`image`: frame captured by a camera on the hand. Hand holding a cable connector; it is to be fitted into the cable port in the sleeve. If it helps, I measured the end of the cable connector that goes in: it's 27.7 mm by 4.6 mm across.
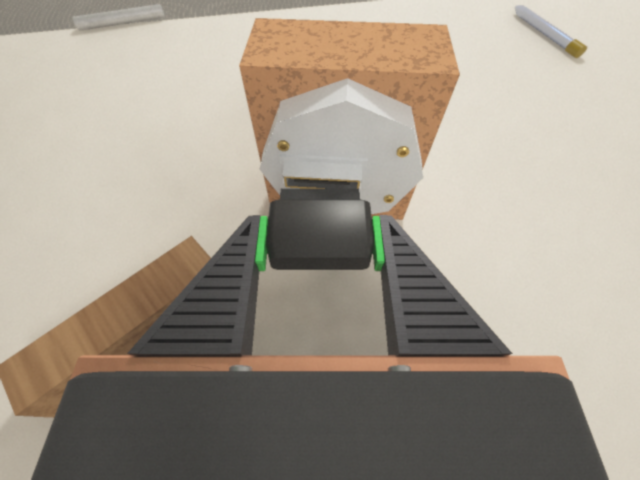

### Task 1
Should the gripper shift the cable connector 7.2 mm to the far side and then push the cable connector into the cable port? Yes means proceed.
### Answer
No. Tilt the cable connector's back end 4° left, pivoting on its leading end. Then make that move, and guide it straight in.
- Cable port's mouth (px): (321, 183)
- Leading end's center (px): (319, 192)
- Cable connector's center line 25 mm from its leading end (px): (319, 253)
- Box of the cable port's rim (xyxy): [286, 177, 358, 189]
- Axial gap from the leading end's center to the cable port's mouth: 10.1 mm
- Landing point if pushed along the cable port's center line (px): (321, 171)
